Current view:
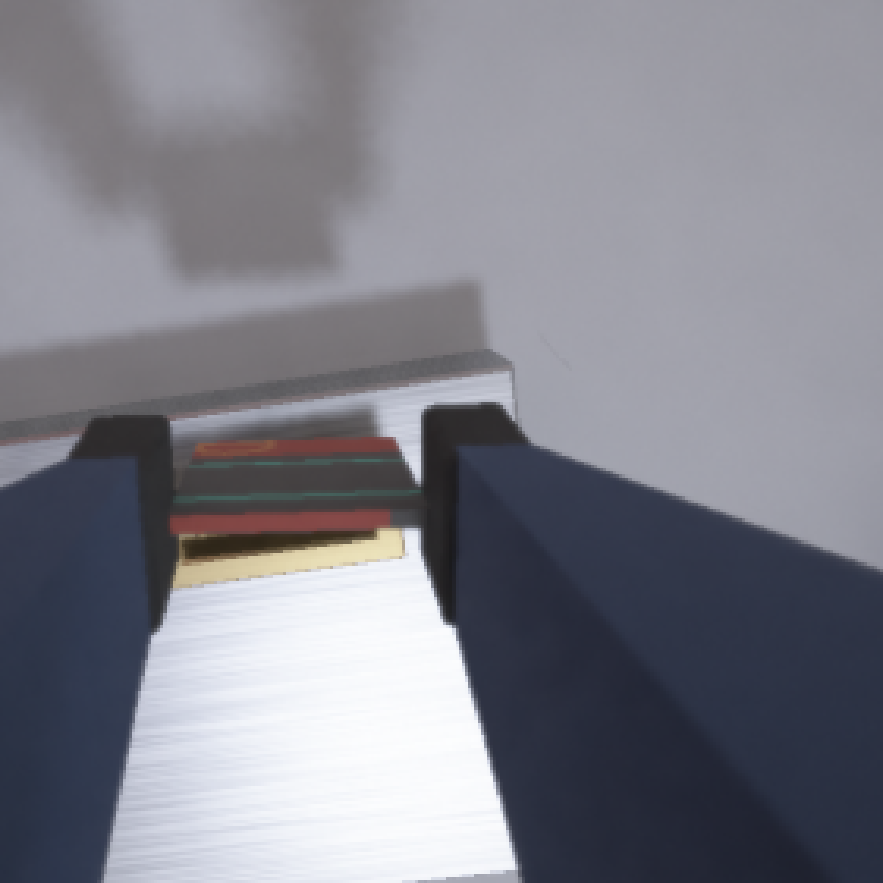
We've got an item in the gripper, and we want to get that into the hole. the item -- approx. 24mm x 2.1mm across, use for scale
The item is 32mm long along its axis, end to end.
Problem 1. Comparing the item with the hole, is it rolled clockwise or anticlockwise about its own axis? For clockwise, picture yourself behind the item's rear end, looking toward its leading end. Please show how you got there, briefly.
Across its leading end, its midline runs from [198, 450] to [394, 444]
Matched to the hole, that would run from [199, 461] to [393, 433]
So it's rolled about 7° clockwise
Answer: Clockwise
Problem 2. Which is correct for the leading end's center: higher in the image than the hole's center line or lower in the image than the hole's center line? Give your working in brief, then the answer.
Leading end at [295, 447], hole at [277, 539]
Gap along the axis ≈ 1.2 mm
Pushed straight in, it lands at [295, 445]
Its miss has a component of 93.7 px toward the top of the picture
Scale that way ≈ 7.7 px/mm
Offset = 93.7 / 7.7 = 12.2 mm
Answer: Higher
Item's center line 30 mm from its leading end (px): [297, 515]
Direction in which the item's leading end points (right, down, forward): [0.05, -0.25, 0.97]
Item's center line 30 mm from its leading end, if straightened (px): [297, 515]
